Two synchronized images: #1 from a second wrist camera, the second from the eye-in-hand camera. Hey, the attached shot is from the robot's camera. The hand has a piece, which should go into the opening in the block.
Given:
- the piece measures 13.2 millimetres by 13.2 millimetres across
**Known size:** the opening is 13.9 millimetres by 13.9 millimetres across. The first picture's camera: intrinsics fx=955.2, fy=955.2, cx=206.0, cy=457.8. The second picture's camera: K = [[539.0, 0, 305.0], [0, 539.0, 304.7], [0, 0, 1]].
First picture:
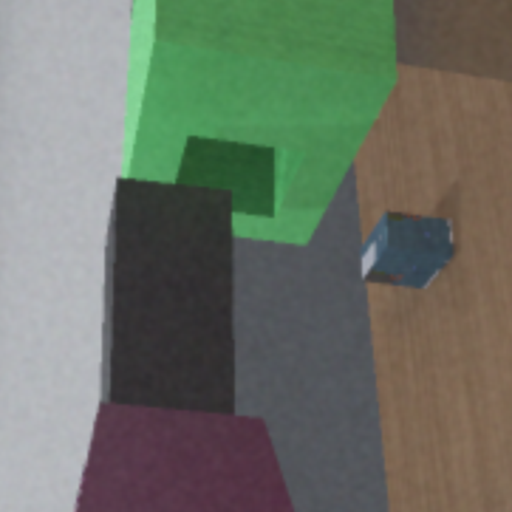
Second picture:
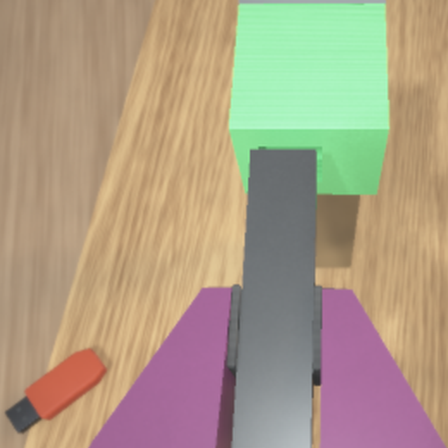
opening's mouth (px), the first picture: [234, 179]
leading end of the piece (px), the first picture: [166, 215]
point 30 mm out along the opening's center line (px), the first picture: [230, 407]
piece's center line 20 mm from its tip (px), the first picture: [164, 369]
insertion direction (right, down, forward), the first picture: [0.02, -0.94, 0.33]
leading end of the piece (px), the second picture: [285, 166]
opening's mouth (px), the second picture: [291, 164]
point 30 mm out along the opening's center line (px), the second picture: [287, 287]
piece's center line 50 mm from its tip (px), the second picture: [276, 407]
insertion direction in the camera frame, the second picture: [0.02, -0.94, 0.33]
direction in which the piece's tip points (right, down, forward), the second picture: [0.02, -0.95, 0.30]
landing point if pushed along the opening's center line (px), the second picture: [286, 143]
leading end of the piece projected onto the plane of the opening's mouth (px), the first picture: [167, 173]
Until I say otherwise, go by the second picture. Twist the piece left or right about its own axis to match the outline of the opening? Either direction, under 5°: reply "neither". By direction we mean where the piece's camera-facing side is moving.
neither
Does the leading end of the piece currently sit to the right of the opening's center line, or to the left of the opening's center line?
left
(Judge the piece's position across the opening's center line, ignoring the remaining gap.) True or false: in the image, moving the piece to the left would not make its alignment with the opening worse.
False
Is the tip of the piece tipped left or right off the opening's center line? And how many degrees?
0°
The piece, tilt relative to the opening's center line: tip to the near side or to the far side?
near side
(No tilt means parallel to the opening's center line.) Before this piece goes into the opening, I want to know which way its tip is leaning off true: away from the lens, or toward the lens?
Toward the lens
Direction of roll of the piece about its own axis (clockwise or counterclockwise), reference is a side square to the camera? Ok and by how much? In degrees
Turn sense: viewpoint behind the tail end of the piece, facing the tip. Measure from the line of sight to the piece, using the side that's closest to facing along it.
counterclockwise, 5°
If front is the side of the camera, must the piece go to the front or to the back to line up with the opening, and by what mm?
To the back, 8.0 mm.
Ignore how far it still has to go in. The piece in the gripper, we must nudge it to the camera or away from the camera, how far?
Away from the camera, 8.0 mm.
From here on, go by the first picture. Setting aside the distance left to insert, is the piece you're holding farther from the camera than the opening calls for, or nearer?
Nearer
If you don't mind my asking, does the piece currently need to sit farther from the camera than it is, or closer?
farther
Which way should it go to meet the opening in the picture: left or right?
Right
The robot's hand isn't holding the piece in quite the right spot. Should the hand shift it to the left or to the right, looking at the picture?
It should shift it to the right.
